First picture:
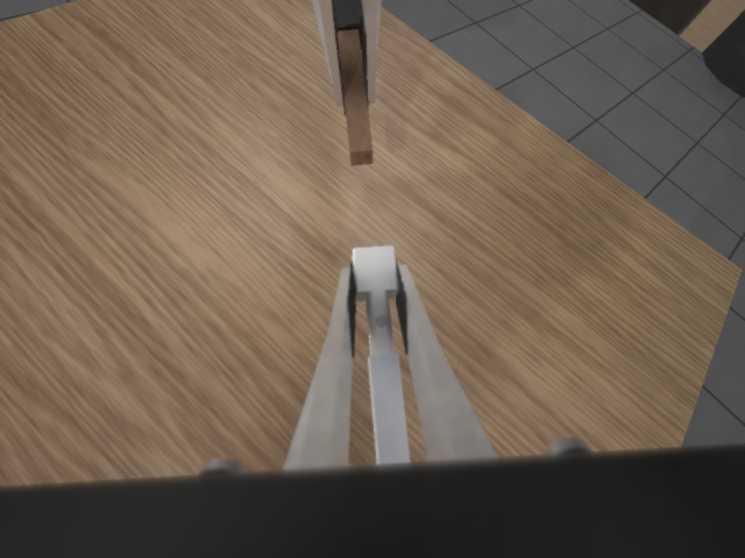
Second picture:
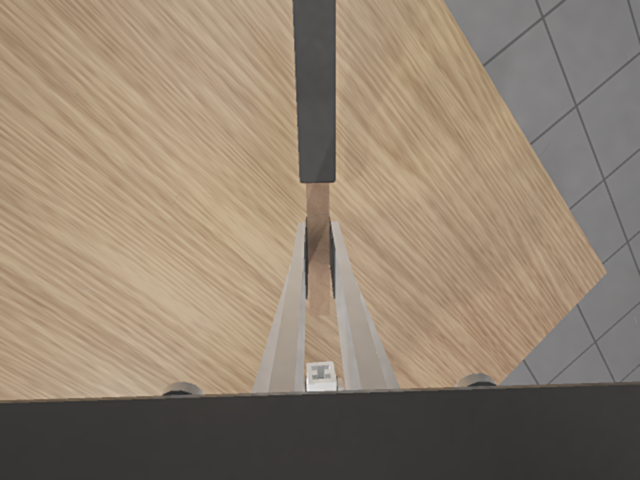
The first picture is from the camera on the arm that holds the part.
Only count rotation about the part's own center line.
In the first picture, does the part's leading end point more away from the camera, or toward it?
Away

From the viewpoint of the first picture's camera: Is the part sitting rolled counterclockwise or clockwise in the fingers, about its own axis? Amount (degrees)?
4.5 deg clockwise
